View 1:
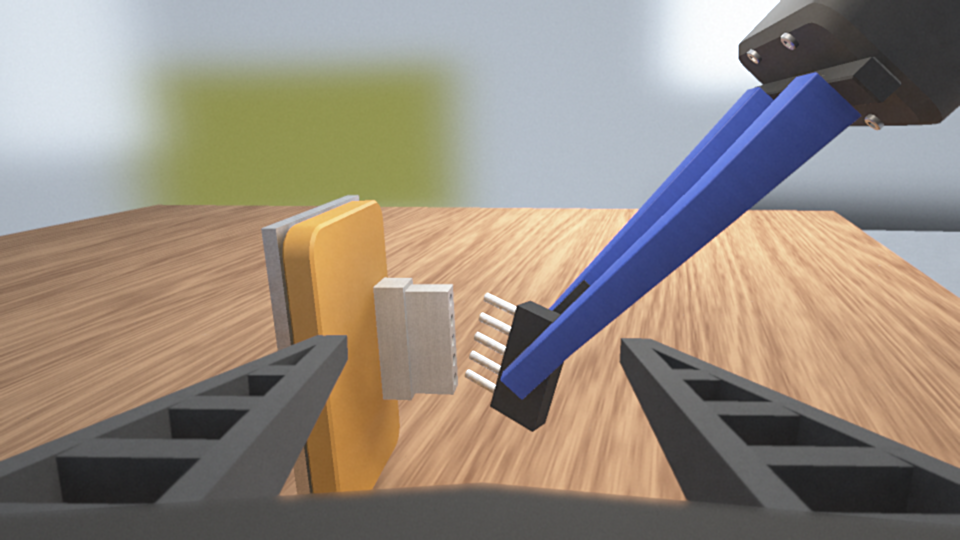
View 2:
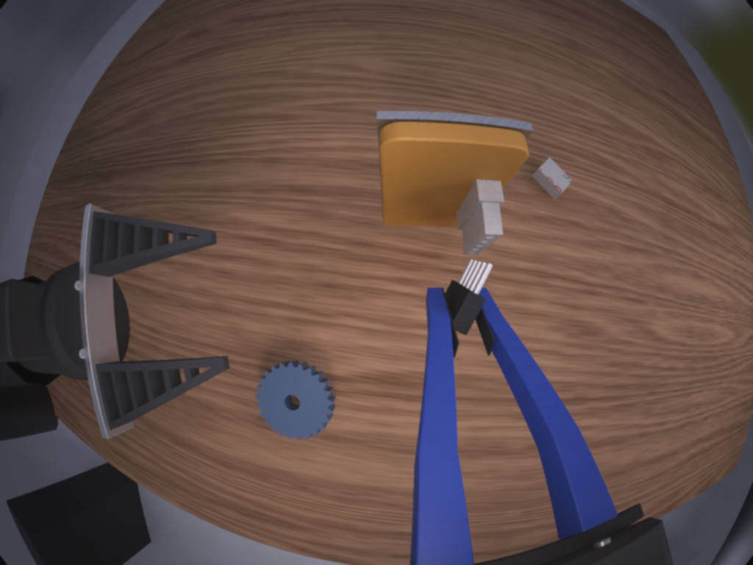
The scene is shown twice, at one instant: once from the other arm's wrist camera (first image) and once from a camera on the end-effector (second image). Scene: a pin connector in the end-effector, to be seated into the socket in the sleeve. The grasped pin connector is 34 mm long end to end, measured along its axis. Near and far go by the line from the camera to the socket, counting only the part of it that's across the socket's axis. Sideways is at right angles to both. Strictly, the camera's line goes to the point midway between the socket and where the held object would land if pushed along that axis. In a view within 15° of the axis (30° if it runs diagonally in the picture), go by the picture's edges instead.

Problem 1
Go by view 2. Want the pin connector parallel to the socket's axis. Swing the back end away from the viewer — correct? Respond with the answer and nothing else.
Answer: No

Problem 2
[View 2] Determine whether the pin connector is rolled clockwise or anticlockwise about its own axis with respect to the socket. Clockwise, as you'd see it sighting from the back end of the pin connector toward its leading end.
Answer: Clockwise

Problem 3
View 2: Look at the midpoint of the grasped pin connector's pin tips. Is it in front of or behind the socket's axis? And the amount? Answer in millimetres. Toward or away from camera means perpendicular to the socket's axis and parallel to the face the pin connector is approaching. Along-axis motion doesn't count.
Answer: In front, 3.1 mm

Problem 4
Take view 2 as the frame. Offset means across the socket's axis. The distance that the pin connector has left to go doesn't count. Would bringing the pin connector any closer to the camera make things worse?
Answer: Yes

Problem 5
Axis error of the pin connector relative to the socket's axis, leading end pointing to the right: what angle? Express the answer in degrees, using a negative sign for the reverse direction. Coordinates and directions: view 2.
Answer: 30

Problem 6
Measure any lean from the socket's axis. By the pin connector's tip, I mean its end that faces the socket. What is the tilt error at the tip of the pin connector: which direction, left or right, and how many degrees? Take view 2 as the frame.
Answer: Right, 30°

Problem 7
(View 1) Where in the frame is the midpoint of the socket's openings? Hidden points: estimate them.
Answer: [453, 340]

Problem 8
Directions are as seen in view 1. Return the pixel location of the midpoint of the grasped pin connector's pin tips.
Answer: [476, 336]

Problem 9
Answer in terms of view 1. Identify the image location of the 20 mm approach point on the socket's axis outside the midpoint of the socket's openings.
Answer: [505, 341]

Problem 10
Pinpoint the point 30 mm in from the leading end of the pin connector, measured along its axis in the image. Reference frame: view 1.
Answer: [543, 372]

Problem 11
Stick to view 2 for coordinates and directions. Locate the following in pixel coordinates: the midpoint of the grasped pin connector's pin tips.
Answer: [480, 261]

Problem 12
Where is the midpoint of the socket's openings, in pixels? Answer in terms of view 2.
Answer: [481, 245]

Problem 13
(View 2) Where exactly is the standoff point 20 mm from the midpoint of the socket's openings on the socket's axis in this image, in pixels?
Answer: [483, 282]

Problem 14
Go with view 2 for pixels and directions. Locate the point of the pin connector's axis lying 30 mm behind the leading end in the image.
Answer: [453, 313]

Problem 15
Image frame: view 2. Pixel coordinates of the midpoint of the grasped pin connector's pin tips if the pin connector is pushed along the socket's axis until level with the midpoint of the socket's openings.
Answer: [478, 244]

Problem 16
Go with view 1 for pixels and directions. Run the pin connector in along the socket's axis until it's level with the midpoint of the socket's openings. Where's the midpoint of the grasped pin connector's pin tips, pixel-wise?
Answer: [451, 335]
